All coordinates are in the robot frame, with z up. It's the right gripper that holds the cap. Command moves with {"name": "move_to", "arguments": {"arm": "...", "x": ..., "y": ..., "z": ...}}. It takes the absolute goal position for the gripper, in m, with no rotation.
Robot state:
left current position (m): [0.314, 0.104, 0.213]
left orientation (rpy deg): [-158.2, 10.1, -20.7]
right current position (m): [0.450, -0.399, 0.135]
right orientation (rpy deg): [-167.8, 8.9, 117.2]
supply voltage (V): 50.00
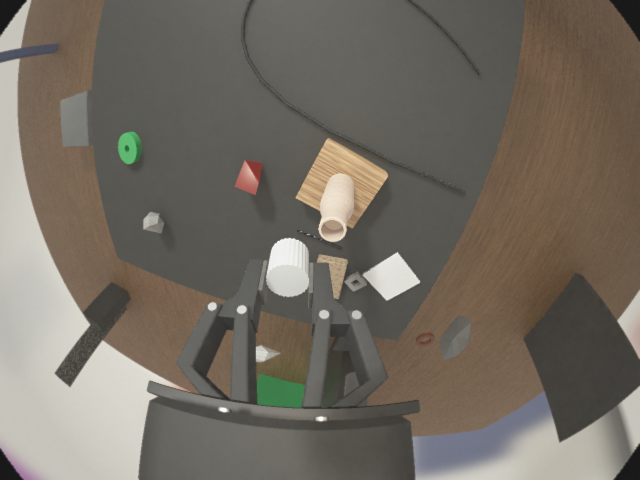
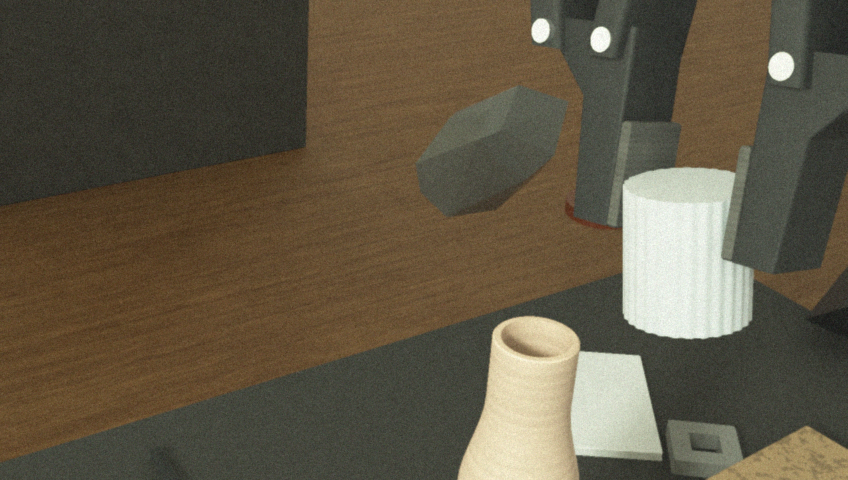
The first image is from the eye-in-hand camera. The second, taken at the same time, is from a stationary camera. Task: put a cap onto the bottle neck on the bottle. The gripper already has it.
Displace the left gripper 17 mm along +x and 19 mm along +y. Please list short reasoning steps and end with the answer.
Now at [0.314, 0.104, 0.213]
Move by [0.017, 0.019, 0.000]
x: 0.314 + 0.017 = 0.331
y: 0.104 + 0.019 = 0.123
z: 0.213 + 0.000 = 0.213
So: {"name": "move_to", "arguments": {"arm": "left", "x": 0.331, "y": 0.123, "z": 0.213}}
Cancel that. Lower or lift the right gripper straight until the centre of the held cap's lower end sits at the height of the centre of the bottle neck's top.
{"name": "move_to", "arguments": {"arm": "right", "x": 0.450, "y": -0.399, "z": 0.122}}
